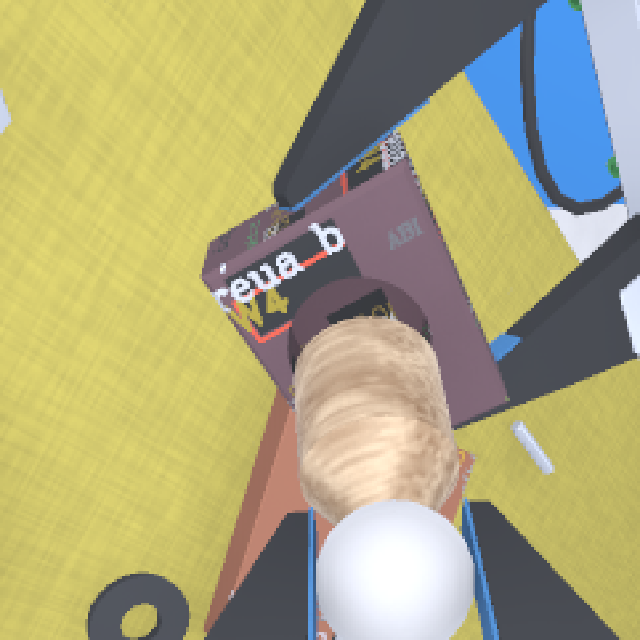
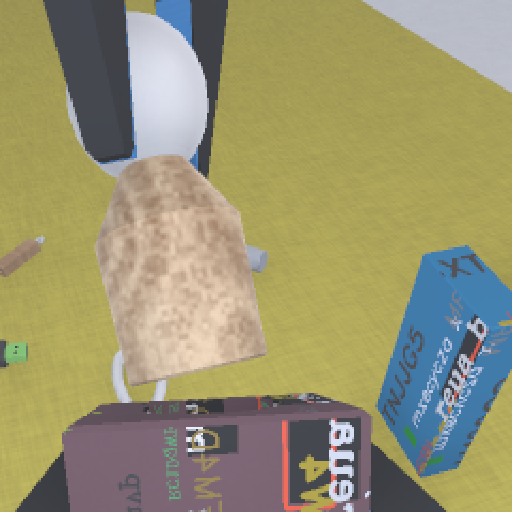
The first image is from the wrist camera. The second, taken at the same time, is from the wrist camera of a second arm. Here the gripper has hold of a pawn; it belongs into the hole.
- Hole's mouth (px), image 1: x=360, y=350
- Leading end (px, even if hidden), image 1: x=366, y=378
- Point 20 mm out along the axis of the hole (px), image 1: x=365, y=410
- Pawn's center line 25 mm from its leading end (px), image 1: x=381, y=482
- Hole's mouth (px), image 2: x=212, y=405
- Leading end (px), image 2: x=198, y=371
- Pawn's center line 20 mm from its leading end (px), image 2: x=172, y=257
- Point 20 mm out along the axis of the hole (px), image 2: x=206, y=291
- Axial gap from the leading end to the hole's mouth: 0.63 cm
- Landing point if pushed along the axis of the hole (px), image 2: x=200, y=406
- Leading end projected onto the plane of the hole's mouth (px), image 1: x=365, y=361

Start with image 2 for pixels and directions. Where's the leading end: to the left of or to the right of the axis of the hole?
Left

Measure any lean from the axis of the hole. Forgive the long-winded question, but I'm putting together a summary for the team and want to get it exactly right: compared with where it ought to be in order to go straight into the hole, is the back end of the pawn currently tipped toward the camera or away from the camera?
Away

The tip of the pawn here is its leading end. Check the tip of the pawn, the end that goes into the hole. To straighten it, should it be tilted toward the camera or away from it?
Away from it

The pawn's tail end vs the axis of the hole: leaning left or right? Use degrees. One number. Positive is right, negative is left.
-10

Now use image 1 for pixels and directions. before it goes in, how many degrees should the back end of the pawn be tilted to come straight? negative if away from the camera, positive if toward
+10°

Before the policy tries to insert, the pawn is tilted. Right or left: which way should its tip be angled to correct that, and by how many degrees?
Right, 2 degrees

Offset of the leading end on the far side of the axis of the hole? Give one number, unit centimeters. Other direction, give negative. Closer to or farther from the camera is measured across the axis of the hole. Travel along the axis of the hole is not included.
0.22

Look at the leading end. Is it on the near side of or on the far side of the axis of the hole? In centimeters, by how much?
0.22 cm to the far side
